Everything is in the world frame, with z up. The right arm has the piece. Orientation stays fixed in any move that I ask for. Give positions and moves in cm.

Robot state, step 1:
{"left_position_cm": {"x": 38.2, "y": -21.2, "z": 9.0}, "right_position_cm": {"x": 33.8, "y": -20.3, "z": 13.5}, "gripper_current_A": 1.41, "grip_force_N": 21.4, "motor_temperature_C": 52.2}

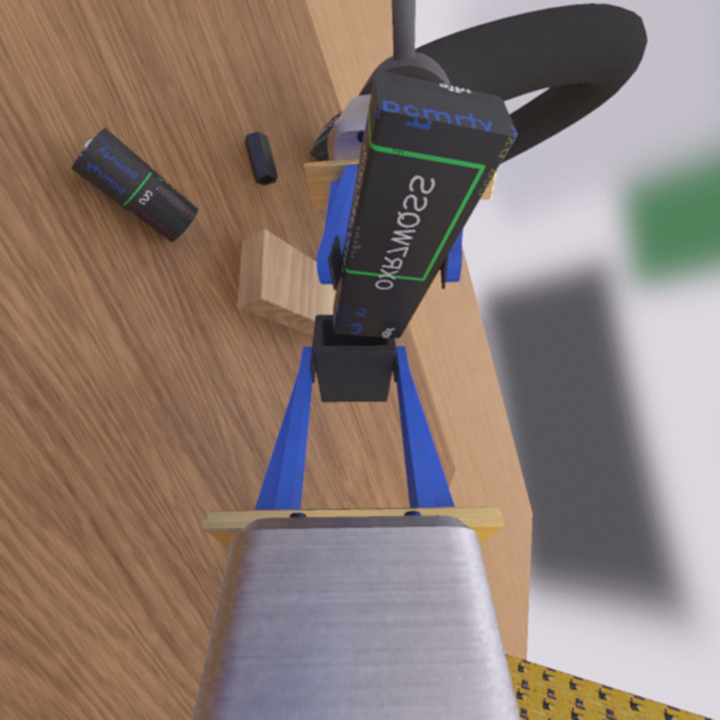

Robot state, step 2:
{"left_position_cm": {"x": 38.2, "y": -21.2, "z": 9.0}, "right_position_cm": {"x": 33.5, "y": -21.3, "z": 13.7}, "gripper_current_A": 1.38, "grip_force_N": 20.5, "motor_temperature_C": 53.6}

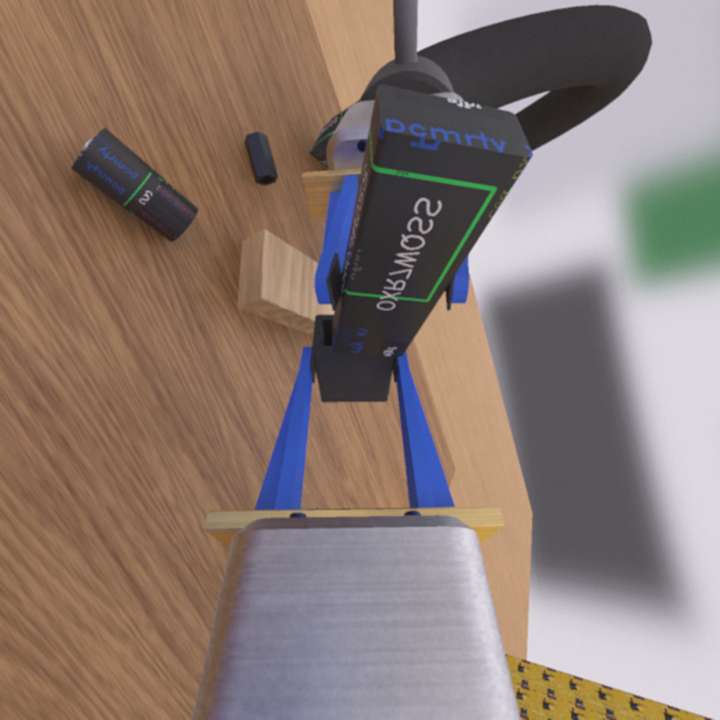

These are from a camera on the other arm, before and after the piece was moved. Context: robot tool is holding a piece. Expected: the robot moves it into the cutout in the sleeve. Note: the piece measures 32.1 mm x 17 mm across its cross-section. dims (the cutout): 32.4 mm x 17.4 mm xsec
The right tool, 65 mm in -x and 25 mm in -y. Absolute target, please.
{"x": 27.0, "y": -23.8, "z": 13.7}

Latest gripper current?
1.38 A
